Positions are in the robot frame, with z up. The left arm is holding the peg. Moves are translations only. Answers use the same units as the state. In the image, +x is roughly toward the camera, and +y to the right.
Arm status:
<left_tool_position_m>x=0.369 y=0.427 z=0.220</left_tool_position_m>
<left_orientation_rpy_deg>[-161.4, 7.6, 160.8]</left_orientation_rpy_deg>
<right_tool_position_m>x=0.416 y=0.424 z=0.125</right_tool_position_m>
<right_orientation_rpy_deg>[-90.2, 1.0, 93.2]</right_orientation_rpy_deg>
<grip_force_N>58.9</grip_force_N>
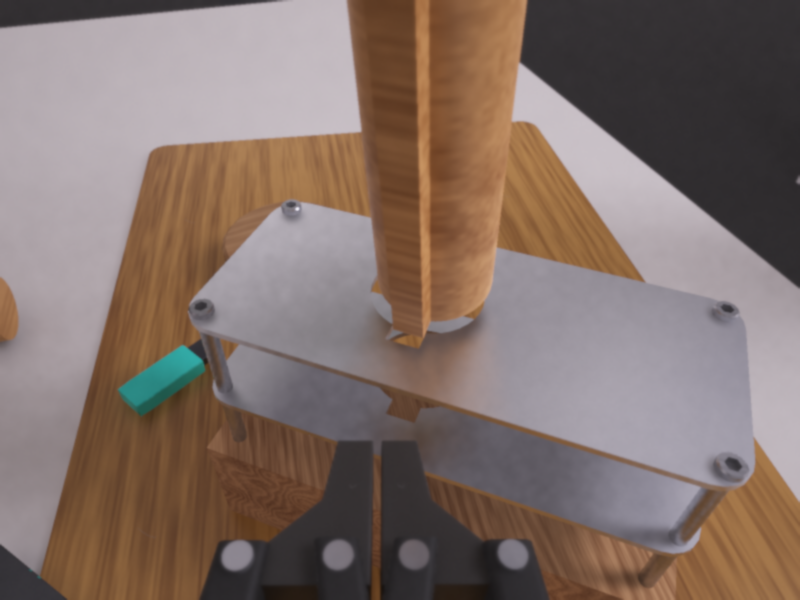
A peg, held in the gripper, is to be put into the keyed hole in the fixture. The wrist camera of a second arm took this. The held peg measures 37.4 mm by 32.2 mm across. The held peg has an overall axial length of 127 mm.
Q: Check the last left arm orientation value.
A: [-161.4, 7.6, 160.8]

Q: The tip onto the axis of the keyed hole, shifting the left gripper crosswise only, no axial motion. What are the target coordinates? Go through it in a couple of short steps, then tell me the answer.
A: Now at x=0.369 y=0.427 z=0.220
Move by x=-0.001 y=-0.002 z=0.000
x: 0.369 - 0.001 = 0.368
y: 0.427 - 0.002 = 0.425
z: 0.220 + 0.000 = 0.220
Answer: x=0.368 y=0.425 z=0.220

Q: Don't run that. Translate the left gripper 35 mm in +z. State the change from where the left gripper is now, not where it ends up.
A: x=0.000 y=0.000 z=0.035
